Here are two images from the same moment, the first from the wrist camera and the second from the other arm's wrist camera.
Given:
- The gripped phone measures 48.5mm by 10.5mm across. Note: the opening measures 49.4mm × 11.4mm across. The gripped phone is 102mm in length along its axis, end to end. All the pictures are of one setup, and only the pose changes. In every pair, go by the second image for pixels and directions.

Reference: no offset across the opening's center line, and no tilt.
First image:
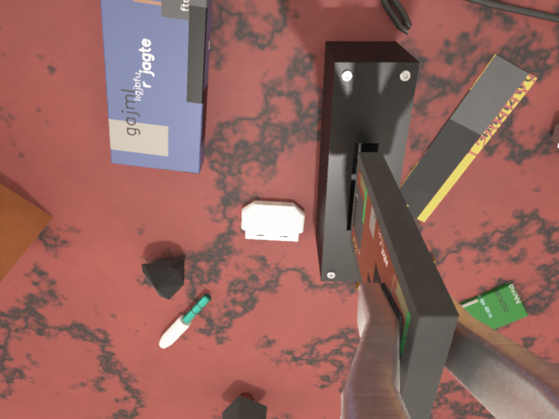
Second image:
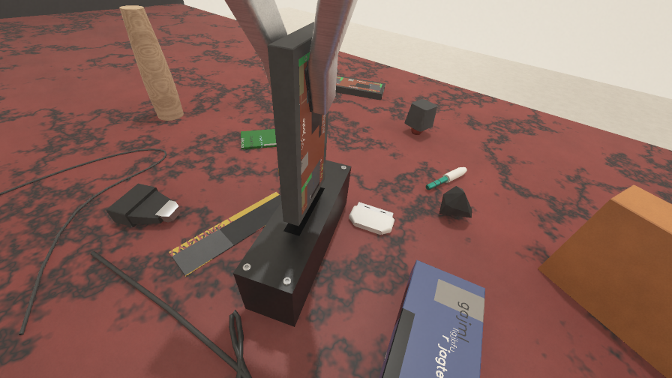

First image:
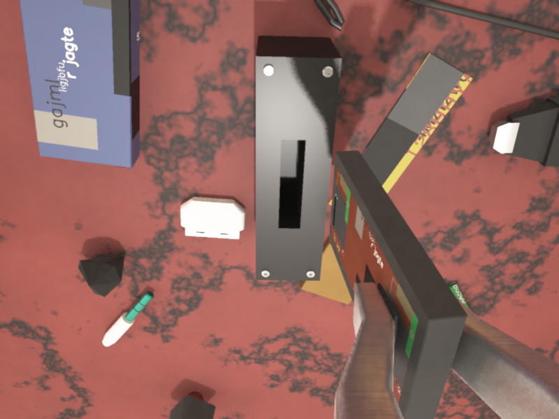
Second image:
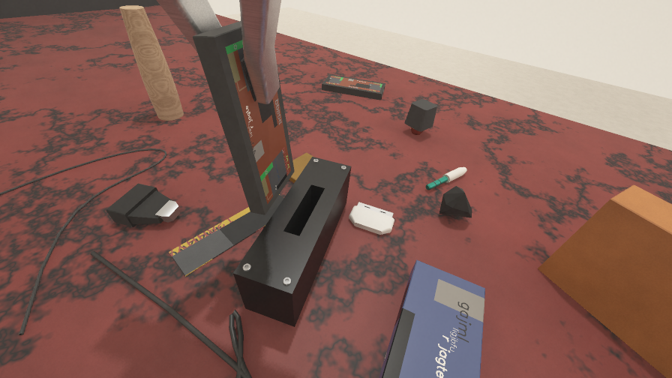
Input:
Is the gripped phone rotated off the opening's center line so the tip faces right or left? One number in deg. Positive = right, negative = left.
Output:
+6
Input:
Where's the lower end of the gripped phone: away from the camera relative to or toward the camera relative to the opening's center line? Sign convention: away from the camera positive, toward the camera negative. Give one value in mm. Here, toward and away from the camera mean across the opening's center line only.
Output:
+11.8
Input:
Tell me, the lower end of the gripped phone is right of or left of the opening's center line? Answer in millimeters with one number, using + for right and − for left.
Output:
-21.2
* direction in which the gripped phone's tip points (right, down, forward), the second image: [0.04, 0.77, 0.64]

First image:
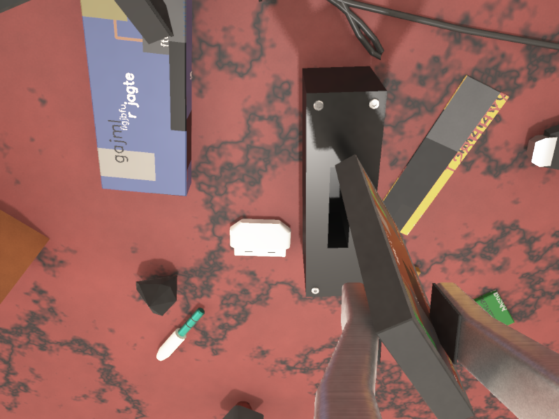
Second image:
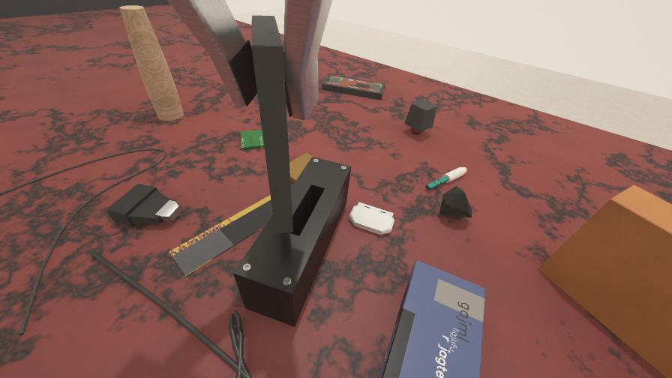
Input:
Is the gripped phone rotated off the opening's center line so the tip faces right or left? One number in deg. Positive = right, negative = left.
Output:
0
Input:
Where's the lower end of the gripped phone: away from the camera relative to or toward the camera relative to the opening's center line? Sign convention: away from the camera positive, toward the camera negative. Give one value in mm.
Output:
-6.7
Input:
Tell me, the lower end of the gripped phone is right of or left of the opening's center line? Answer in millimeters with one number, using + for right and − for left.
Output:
-16.5
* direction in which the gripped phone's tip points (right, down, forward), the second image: [-0.07, 0.74, 0.67]

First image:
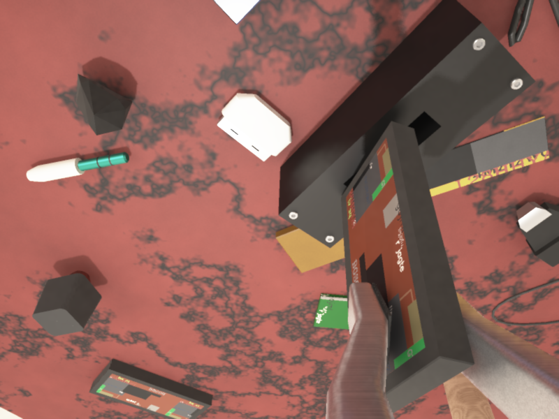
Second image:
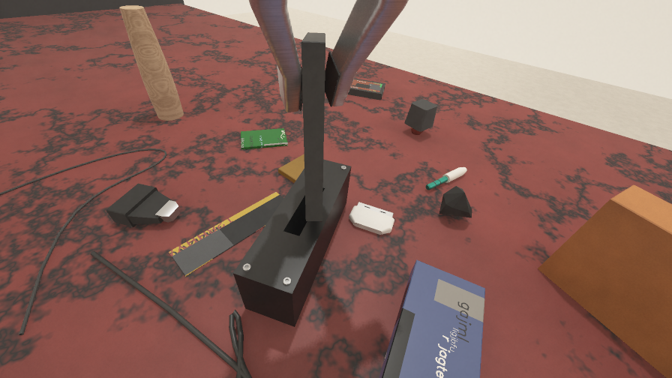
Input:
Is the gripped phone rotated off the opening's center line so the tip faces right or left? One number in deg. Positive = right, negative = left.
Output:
+1
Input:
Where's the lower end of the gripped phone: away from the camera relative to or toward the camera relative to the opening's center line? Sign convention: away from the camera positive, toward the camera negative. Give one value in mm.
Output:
+4.1
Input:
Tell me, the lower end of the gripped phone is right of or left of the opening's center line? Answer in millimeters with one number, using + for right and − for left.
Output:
+6.5
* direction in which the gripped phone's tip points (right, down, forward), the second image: [-0.04, 0.83, 0.56]
